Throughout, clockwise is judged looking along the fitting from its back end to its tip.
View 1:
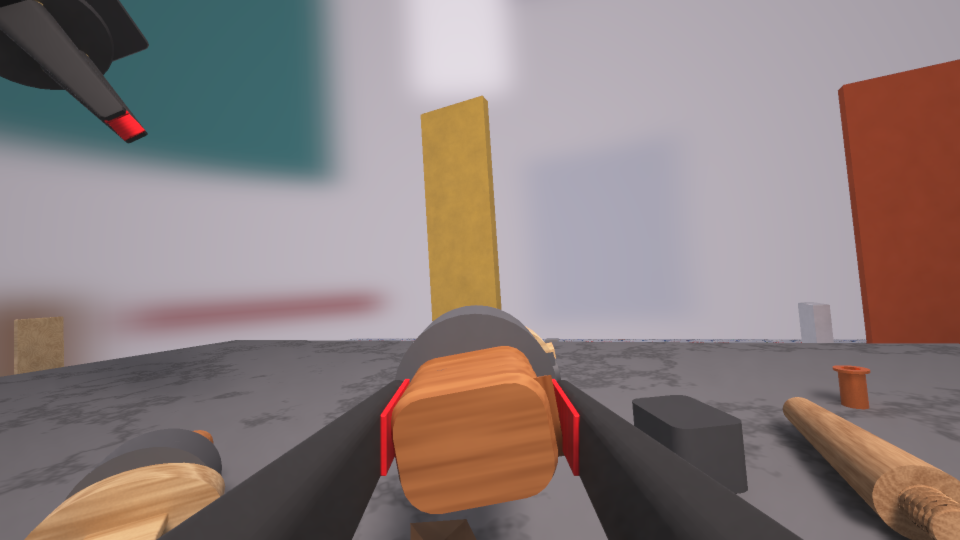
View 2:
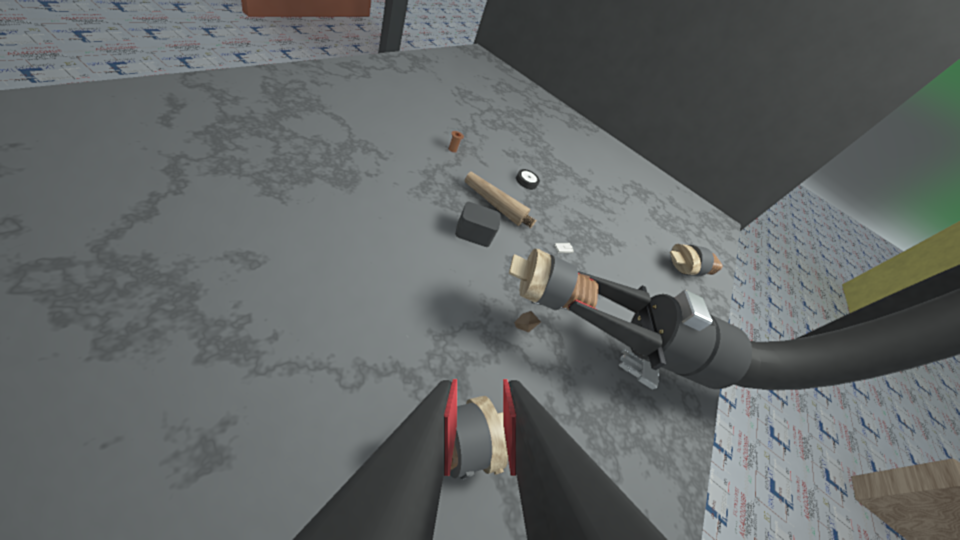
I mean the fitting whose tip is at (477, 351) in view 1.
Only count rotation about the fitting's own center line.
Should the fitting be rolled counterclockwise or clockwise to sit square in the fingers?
clockwise
